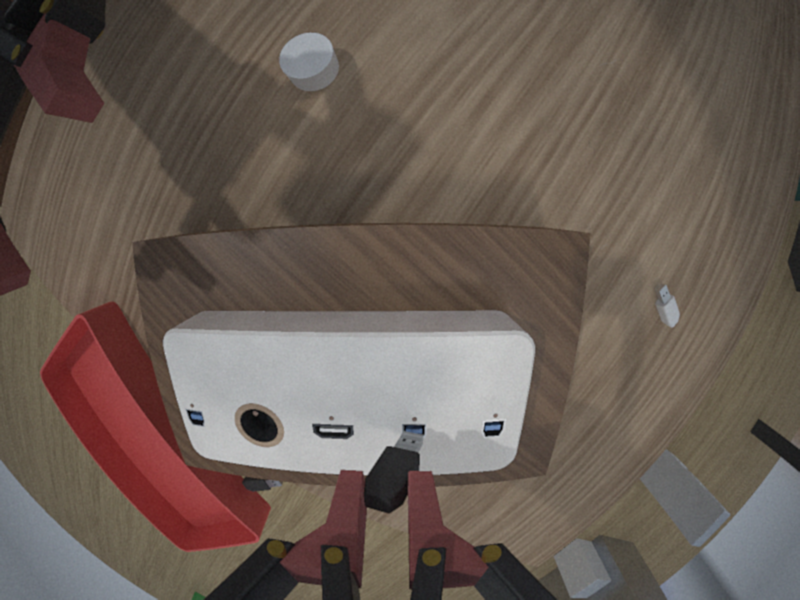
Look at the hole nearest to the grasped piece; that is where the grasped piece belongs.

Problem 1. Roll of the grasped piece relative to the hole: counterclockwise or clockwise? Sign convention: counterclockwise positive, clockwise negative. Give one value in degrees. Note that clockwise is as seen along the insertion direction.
0
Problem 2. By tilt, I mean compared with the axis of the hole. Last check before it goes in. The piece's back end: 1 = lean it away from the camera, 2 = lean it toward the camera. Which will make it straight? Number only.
1
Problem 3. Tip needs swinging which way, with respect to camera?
Toward the camera.
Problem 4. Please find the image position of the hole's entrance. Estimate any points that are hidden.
(414, 432)
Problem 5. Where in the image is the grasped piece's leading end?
(413, 439)
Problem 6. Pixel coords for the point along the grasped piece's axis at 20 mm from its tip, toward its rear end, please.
(395, 472)
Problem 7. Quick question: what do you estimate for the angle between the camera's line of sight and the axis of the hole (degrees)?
37
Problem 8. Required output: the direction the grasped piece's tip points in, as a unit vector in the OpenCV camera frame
[0.34, -0.22, 0.92]
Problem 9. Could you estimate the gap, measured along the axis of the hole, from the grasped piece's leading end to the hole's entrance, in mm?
5
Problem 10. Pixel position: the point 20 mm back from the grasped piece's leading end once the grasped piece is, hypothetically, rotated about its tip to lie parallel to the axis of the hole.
(416, 475)
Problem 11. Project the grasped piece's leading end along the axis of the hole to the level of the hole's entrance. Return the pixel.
(412, 432)
